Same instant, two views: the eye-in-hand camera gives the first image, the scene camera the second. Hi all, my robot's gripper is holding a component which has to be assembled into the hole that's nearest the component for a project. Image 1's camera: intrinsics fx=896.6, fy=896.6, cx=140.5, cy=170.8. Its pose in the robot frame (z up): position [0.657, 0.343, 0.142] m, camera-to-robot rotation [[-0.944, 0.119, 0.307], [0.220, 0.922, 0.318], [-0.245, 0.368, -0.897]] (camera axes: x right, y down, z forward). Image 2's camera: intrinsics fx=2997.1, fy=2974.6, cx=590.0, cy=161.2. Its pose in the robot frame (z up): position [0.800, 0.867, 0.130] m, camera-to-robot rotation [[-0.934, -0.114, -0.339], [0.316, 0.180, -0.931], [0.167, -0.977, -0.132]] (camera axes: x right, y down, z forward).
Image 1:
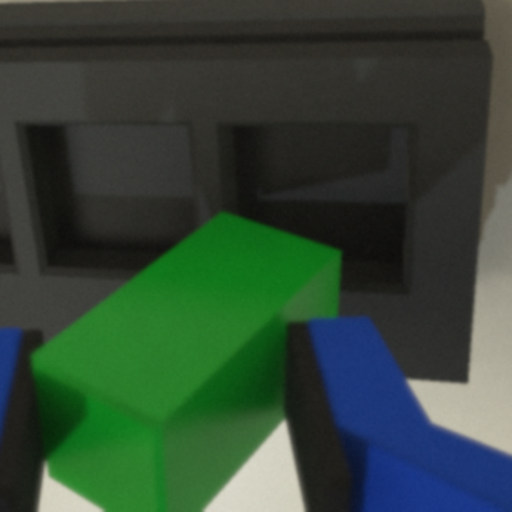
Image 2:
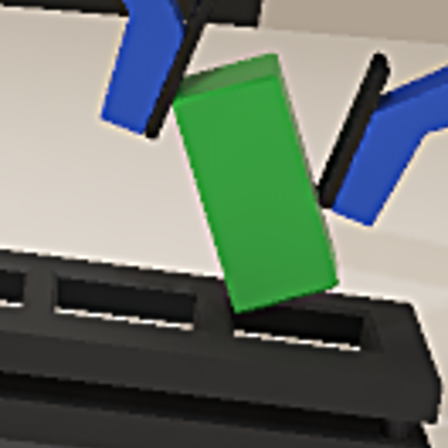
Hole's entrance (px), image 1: [315, 210]
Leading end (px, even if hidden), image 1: [280, 284]
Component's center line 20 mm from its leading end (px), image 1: [191, 366]
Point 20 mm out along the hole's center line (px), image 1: [303, 292]
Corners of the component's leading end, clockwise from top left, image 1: [229, 215], [337, 251], [332, 354], [230, 312]
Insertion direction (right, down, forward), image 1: [0.24, -0.43, 0.87]
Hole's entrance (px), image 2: [302, 321]
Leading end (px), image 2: [287, 286]
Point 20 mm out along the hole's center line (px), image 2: [321, 207]
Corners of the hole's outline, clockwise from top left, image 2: [228, 293], [365, 311], [377, 350], [235, 332]
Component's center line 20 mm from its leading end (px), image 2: [253, 173]
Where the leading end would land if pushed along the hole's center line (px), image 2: [280, 330]
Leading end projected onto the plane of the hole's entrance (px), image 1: [286, 254]
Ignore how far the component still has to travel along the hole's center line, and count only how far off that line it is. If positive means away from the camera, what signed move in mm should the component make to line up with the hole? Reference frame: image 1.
-7.7 mm
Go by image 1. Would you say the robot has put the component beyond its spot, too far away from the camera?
Yes
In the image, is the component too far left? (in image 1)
Yes
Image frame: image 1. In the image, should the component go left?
No
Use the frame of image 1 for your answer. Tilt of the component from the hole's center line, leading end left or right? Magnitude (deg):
25° right
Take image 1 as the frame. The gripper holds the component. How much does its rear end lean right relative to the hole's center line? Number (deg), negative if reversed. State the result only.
-25
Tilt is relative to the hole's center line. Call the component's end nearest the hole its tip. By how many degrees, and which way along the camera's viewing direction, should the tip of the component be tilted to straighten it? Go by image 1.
5° away from the camera
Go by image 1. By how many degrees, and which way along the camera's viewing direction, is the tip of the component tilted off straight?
5° toward the camera
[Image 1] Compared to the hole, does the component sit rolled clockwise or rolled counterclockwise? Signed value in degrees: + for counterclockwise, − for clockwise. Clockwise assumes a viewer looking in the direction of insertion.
-3
